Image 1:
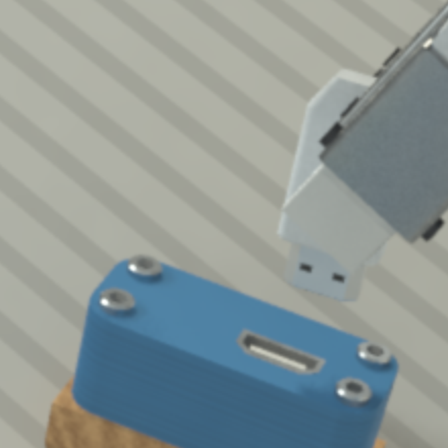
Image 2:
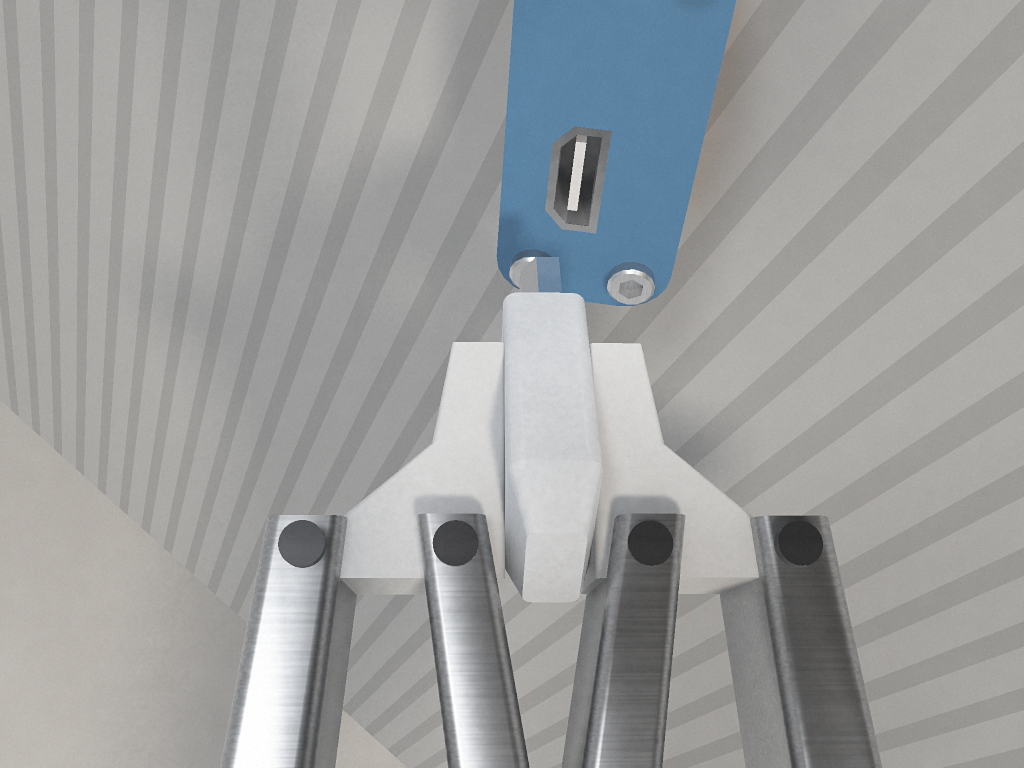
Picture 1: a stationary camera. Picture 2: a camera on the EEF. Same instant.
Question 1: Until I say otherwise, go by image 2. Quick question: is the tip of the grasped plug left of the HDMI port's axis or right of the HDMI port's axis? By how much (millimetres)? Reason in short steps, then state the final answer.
Tip at (536, 299), HDMI port at (576, 181)
Gap along the axis ≈ 18.6 mm
Pushed straight in, it lands at (550, 206)
Its miss has a component of 21.8 px left
Scale that way ≈ 7.45 px/mm
Offset = 21.8 / 7.45 = 2.9 mm
Answer: Left, 2.9 mm

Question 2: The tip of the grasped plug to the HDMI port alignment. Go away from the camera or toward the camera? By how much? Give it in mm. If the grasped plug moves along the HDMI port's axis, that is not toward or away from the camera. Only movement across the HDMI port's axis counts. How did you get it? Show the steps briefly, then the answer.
Image 2: tip at (536, 299), HDMI port at (576, 181)
Image 1: tip at (319, 289), HDMI port at (278, 354)
Let g be the gap along the axis, d the offset away from image 2's camera, and s the offset to the right in image 2
s ≈ -2.9 mm
In image 2 it looks 15.0 mm out along the axis: 0.6 g + 0.8 d + 0.01 s = 15.0
In image 1 it looks 13.3 mm out along the axis: 0.83 g - 0.1 d + 0.55 s = 13.3
Solving: g = 18.5 mm, d = 4.9 mm
Answer: Toward, 4.9 mm

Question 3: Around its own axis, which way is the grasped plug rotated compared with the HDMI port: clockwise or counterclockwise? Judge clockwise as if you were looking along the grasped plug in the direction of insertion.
Counterclockwise

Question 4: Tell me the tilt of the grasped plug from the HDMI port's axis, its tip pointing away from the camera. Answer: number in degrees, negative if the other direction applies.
+3

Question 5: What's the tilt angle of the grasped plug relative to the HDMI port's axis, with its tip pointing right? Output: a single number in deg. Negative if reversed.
-8

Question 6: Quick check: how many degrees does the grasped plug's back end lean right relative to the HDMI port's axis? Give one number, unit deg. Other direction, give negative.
+8

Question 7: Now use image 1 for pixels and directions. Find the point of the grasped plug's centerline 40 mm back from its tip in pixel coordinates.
(371, 82)

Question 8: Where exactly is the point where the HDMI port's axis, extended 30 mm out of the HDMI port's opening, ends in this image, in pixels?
(315, 220)

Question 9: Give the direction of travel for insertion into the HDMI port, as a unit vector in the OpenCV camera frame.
[-0.22, 0.78, 0.59]

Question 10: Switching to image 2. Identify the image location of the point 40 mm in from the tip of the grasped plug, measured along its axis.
(553, 568)

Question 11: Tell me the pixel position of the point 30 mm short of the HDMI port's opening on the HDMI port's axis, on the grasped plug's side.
(556, 342)

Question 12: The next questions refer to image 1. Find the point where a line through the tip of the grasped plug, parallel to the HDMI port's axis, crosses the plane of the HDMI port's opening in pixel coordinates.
(297, 370)

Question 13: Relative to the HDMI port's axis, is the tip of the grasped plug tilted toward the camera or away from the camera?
Toward

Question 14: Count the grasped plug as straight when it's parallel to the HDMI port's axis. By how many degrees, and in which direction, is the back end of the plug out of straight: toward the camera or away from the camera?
8°, away from the camera
